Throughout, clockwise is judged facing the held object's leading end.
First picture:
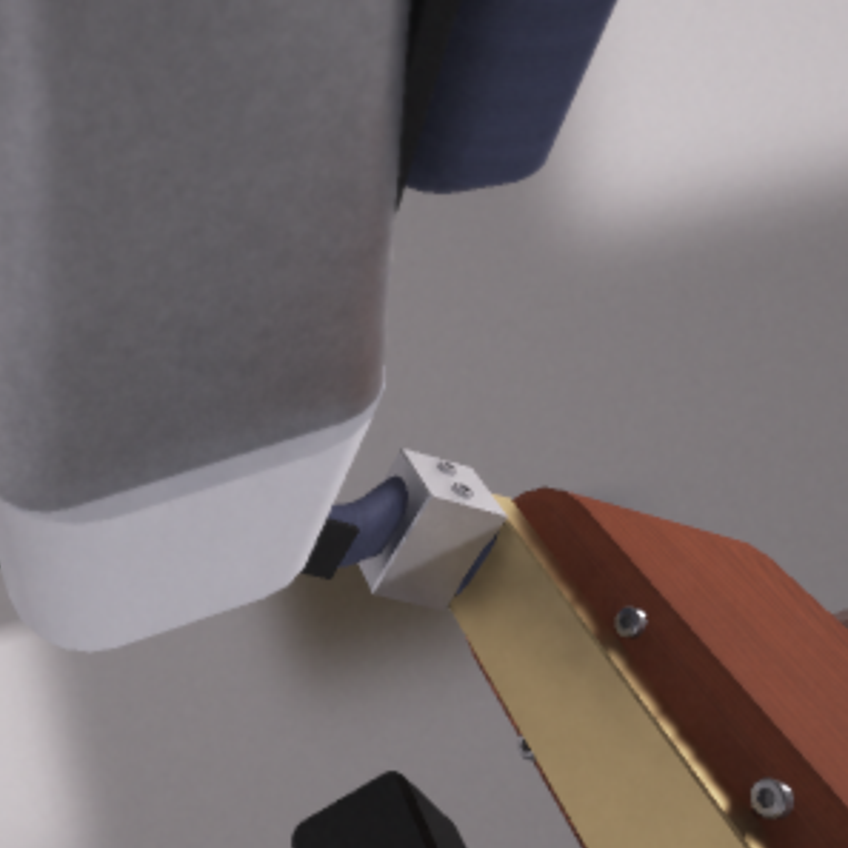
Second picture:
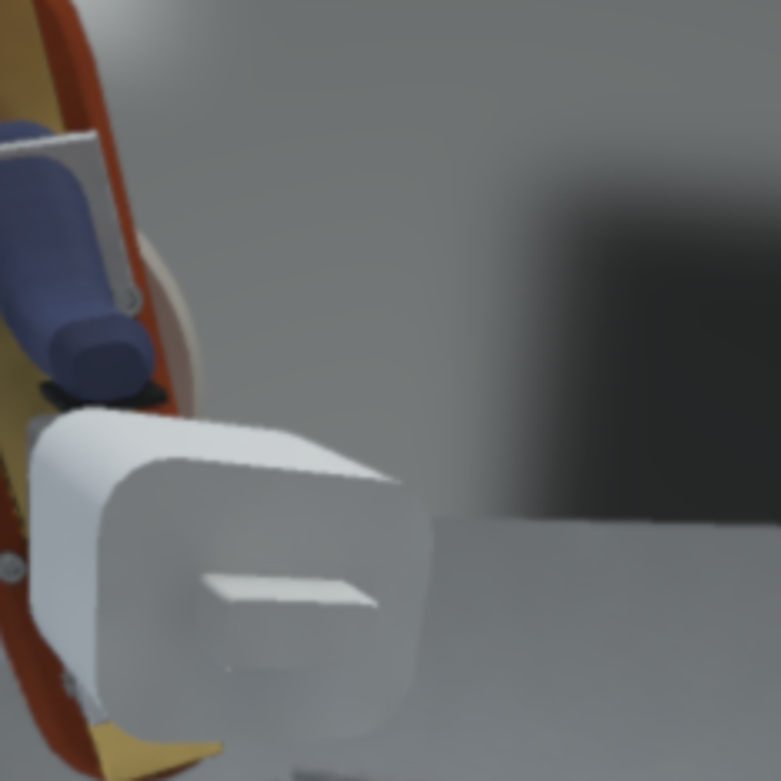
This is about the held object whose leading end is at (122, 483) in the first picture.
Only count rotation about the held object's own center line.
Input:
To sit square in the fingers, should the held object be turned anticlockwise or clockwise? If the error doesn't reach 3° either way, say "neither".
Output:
Anticlockwise

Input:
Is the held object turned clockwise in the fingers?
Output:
Yes

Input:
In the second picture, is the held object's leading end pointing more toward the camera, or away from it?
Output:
Toward
